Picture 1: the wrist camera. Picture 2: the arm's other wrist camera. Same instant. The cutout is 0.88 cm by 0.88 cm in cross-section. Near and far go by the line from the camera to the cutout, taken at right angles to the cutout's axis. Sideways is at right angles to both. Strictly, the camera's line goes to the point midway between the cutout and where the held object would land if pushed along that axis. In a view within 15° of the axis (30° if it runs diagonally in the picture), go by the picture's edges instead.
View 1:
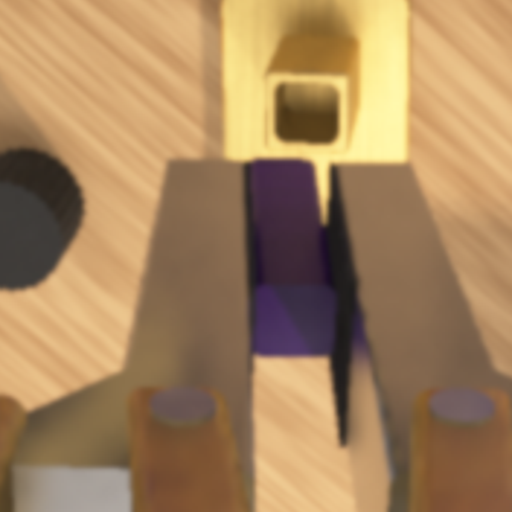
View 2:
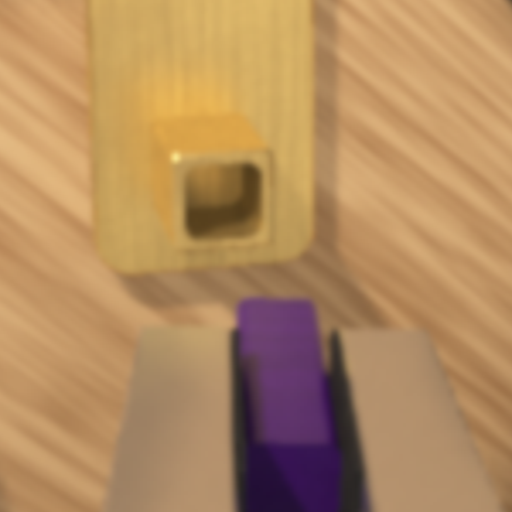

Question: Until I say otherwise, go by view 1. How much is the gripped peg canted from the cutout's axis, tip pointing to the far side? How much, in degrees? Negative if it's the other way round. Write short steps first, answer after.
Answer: Tip at (280, 189)
30 mm back along its center line: (292, 315)
If it were straight, that would be at (237, 314)
The difference has a component of 15.2 px to the near side
At about 9.36 px/mm, that's 15.2 / 9.36 = 1.6 mm
Its back end leans asin(1.6 / 30) = 3° that way, so its tip points to the far side
Answer: 3

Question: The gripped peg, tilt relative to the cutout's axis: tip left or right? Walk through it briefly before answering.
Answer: Tip at (280, 189)
30 mm back along its center line: (292, 315)
If it were straight, that would be at (237, 314)
The difference has a component of 52.6 px right
At about 10.73 px/mm, that's 52.6 / 10.73 = 4.9 mm
Its back end leans asin(4.9 / 30) = 9° that way, so its tip points left
Answer: left

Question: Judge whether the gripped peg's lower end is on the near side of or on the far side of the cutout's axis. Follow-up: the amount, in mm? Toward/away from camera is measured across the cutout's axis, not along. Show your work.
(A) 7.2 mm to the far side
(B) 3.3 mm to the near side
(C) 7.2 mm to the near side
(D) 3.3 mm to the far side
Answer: View 1: tip at (280, 189), cutout at (306, 113)
View 2: tip at (275, 336), cutout at (223, 201)
Let g be the gap along the axis, d the offset away from view 1's camera, and s the offset to the right in view 1
s ≈ 0.1 mm
In view 1 it looks 8.9 mm out along the axis: 0.37 g + 0.93 d = 8.9
In view 2 it looks 13.3 mm out along the axis: 0.35 g - 0.64 d - 0.68 s = 13.3
Solving: g = 32.2 mm, d = -3.3 mm
Answer: B
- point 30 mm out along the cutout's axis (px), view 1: (274, 204)
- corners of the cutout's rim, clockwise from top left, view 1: (273, 80), (340, 82), (339, 146), (273, 143)
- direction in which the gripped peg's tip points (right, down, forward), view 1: [-0.01, -0.28, 0.96]
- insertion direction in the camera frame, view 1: [0.16, -0.28, 0.94]
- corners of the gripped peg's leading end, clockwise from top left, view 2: (235, 297), (318, 298), (315, 374), (233, 373)
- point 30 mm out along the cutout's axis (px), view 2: (281, 297)
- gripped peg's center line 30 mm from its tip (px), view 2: (289, 479)
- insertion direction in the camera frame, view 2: [-0.18, -0.28, 0.94]
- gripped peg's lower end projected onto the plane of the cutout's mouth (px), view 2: (214, 227)
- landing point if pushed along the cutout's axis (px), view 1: (314, 92)
